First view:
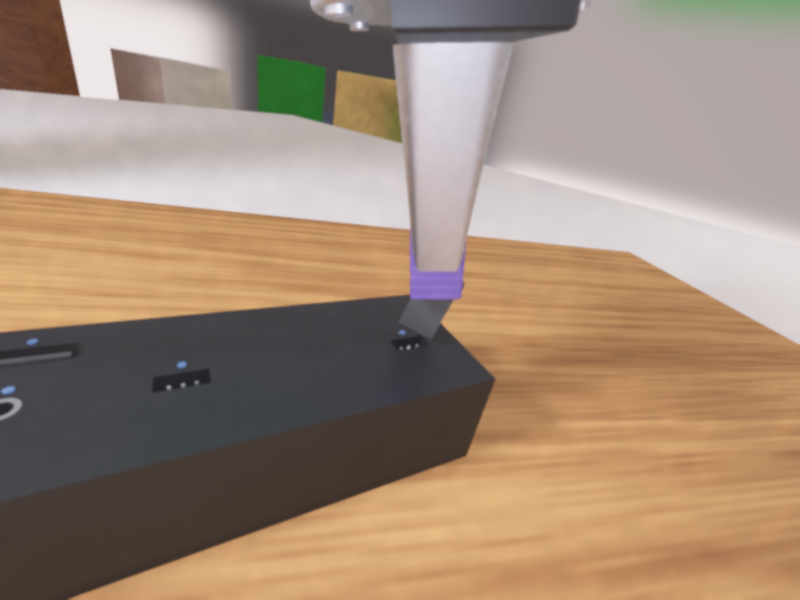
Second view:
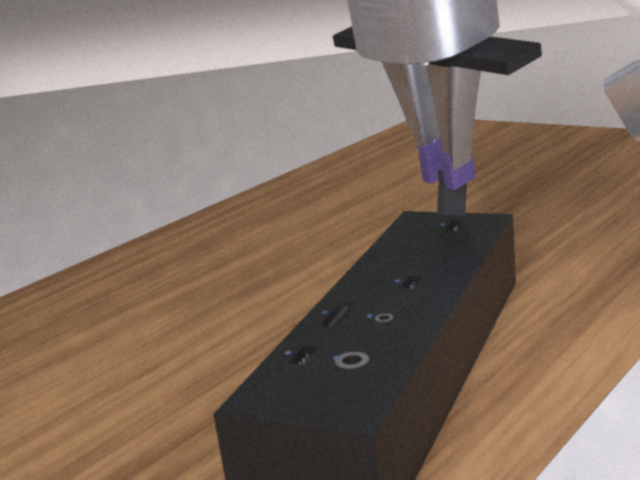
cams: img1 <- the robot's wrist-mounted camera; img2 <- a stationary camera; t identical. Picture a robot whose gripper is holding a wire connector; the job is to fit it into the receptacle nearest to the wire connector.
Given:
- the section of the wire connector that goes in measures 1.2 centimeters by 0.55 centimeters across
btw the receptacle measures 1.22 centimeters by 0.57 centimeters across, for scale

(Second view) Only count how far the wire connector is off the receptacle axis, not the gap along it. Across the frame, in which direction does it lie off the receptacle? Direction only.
left

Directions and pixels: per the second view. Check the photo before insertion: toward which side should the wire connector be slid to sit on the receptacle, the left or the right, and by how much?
The right, 1.3 mm

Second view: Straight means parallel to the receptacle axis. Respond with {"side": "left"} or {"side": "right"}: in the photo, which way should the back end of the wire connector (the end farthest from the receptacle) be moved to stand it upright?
{"side": "left"}

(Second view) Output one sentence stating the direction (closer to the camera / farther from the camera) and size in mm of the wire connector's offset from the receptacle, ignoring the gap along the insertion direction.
The wire connector is 2.8 mm farther from the camera.

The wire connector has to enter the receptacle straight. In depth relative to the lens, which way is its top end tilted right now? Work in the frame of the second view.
Away from the lens

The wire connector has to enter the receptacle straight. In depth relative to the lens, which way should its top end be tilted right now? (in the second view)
Toward the lens
